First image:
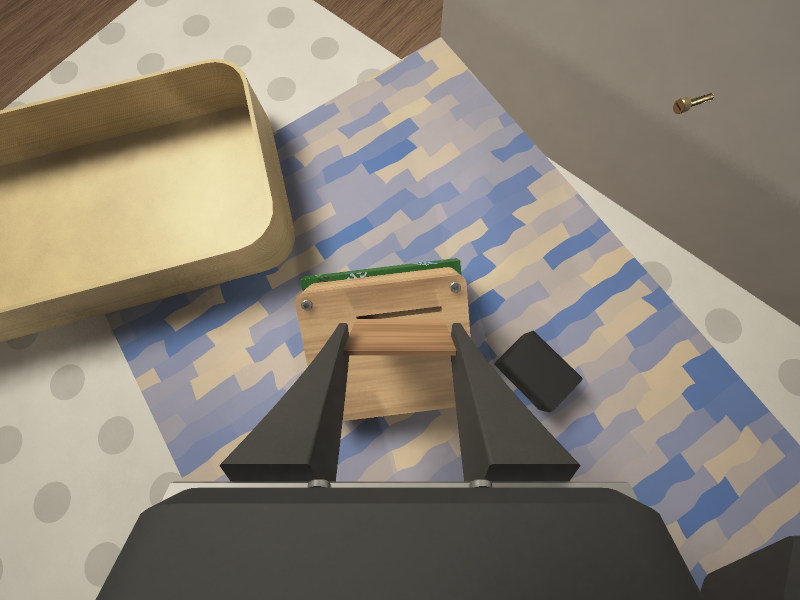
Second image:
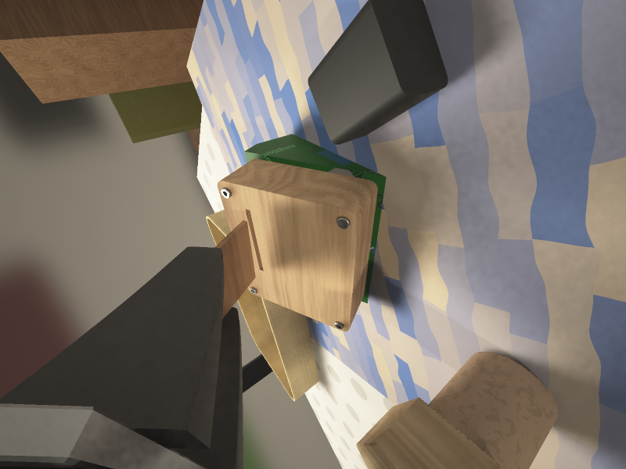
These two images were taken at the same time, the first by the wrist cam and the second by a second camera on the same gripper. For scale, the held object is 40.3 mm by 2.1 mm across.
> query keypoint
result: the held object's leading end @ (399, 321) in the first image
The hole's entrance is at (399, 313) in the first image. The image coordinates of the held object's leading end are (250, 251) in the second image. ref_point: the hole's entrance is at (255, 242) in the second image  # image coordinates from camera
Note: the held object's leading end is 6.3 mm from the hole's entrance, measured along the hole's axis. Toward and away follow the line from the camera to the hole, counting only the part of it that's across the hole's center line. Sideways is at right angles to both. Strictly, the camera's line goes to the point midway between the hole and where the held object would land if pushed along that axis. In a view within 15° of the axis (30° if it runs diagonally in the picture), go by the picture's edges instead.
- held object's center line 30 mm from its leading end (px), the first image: (399, 346)
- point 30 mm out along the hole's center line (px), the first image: (401, 335)
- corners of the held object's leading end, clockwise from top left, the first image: (355, 318), (444, 318), (443, 323), (356, 323)
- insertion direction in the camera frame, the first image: [-0.03, -0.24, 0.97]
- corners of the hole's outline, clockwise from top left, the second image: (245, 209), (249, 210), (263, 271), (259, 269)
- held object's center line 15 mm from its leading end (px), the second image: (231, 272)
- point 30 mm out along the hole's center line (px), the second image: (214, 284)
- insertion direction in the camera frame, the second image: [0.45, -0.58, 0.68]
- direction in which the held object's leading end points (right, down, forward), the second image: [0.43, -0.61, 0.67]
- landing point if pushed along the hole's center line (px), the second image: (257, 243)
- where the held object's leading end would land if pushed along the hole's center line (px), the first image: (399, 317)
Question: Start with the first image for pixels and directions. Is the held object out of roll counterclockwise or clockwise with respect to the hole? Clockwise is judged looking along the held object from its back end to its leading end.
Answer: clockwise
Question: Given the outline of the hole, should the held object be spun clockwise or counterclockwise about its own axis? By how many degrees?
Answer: counterclockwise, 7°
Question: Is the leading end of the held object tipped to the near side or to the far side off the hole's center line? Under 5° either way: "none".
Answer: none
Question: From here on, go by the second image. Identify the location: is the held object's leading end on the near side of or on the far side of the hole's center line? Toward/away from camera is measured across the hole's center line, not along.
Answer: near side
